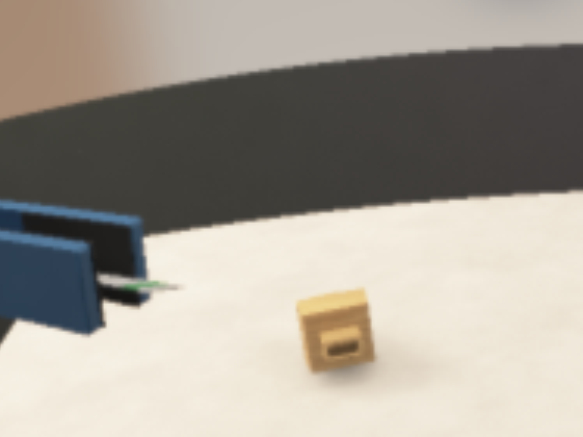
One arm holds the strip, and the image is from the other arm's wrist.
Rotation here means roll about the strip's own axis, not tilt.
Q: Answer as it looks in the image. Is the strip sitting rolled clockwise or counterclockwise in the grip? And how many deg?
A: 18° clockwise

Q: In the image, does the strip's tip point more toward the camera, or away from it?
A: toward
